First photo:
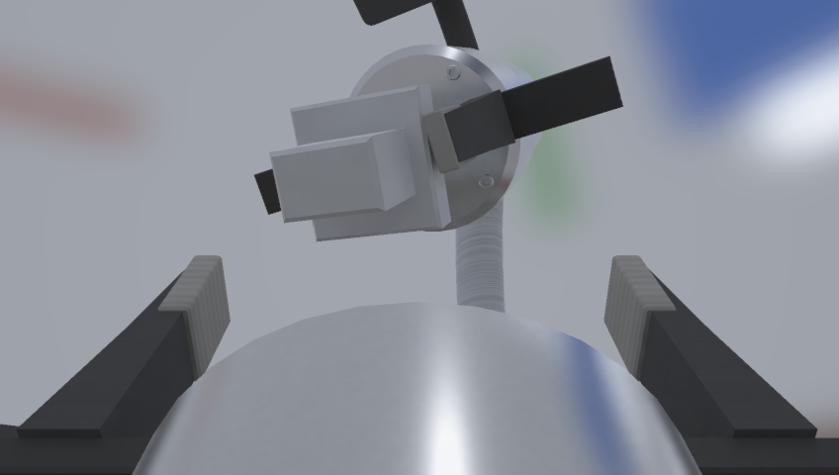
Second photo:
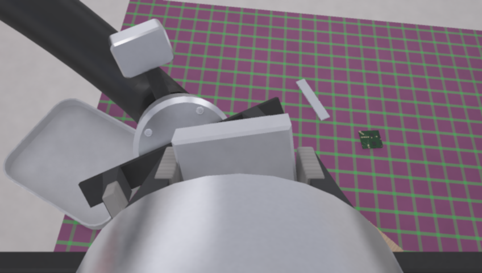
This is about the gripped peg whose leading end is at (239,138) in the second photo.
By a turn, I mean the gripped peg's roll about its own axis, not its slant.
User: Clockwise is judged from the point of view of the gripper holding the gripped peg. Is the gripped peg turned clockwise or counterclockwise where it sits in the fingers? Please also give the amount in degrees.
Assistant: 8.6 deg counterclockwise
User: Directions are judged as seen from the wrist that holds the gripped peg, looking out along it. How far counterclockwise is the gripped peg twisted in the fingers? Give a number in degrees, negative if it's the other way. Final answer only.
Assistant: +8.6
